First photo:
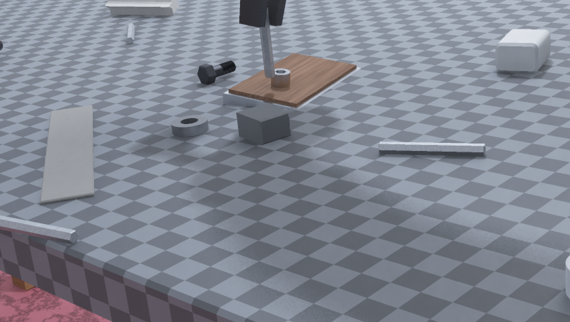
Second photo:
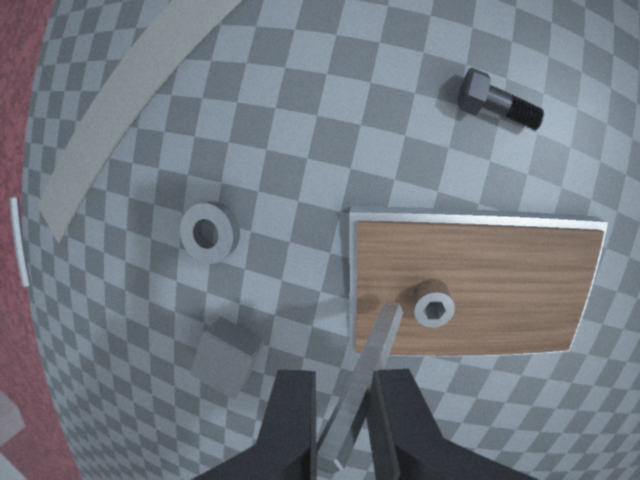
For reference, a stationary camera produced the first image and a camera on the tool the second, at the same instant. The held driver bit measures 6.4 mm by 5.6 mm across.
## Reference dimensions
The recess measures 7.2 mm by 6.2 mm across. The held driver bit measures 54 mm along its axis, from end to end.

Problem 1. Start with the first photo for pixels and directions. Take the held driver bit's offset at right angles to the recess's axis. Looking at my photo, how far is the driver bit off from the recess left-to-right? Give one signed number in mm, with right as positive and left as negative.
-6.5 mm

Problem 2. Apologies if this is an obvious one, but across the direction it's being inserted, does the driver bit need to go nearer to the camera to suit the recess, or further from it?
further

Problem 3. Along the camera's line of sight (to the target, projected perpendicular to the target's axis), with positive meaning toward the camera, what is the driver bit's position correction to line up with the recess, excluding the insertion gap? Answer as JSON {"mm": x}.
{"mm": -10.8}

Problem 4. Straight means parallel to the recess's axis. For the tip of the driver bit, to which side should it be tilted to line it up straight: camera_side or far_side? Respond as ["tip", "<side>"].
["tip", "camera_side"]

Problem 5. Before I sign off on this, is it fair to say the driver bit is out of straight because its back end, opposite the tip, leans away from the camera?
No

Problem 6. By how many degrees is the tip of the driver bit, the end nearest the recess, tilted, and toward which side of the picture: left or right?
6.3° to the right
